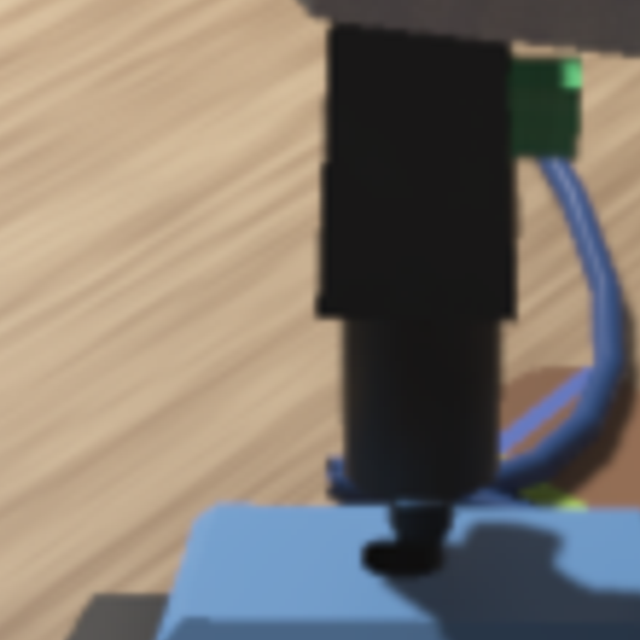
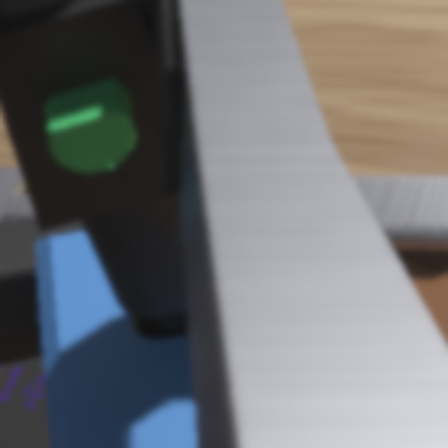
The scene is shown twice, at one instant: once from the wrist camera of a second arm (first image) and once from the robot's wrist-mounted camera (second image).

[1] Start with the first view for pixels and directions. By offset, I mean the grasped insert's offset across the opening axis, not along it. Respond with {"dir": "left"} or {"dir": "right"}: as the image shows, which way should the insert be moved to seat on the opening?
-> {"dir": "left"}

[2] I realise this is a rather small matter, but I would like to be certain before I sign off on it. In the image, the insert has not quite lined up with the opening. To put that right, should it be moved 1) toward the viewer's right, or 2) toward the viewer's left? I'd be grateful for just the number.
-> 2

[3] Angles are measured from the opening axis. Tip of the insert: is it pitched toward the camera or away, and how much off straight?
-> Away, 11°

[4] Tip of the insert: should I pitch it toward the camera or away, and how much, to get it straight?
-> Toward, 11°

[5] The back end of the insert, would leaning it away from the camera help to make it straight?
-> Yes

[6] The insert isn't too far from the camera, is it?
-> Yes, it is.

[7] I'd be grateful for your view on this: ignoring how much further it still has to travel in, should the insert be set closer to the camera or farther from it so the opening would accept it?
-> closer
